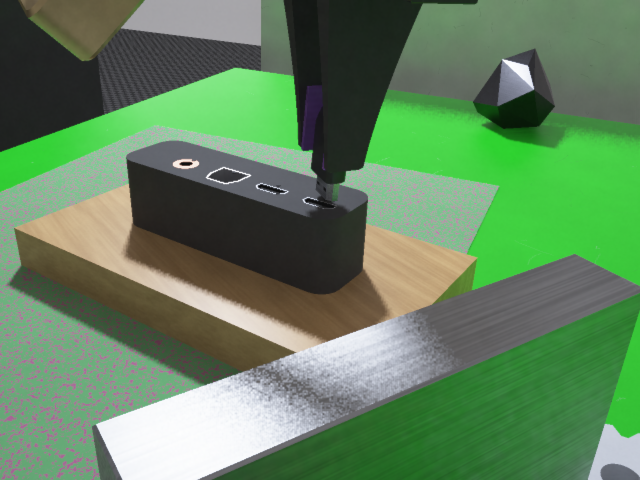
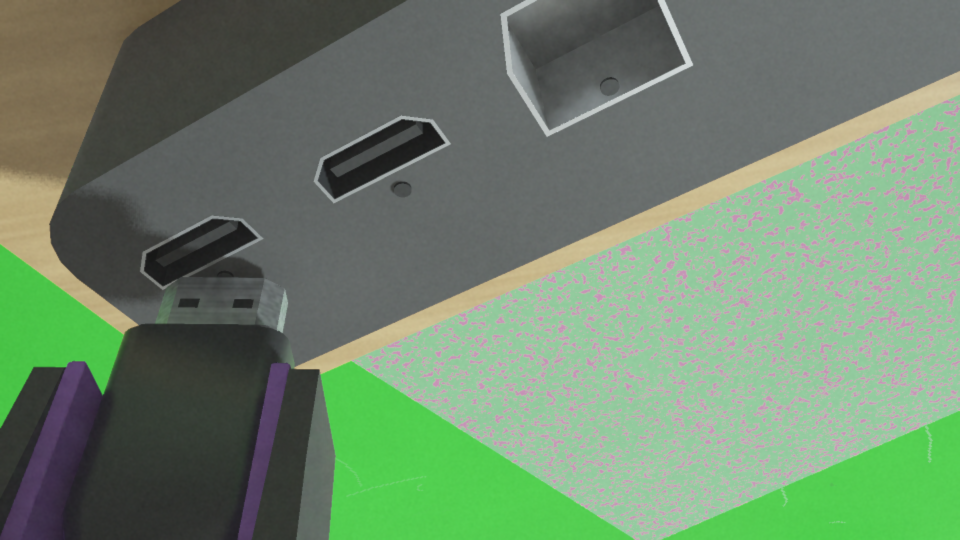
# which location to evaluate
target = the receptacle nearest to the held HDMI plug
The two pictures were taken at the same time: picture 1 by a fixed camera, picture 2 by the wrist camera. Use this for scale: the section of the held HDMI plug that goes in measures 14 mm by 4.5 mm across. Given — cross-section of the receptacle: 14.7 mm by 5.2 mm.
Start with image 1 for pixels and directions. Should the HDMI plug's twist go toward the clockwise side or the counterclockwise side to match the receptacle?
counterclockwise

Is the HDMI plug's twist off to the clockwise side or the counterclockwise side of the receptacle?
clockwise

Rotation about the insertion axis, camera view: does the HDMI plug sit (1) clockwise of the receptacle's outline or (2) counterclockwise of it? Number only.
1

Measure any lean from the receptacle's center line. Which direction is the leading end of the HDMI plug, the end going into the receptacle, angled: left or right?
left

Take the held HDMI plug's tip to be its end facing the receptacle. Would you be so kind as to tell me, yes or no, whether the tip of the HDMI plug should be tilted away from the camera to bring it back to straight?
No

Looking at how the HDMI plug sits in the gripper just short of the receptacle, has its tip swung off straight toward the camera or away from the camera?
Its tip has swung 2.5° away from the camera.

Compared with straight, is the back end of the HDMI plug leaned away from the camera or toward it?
Toward the camera

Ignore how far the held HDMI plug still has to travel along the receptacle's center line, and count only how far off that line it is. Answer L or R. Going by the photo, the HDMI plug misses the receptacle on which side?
R

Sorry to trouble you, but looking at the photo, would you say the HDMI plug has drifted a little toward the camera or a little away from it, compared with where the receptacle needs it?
away
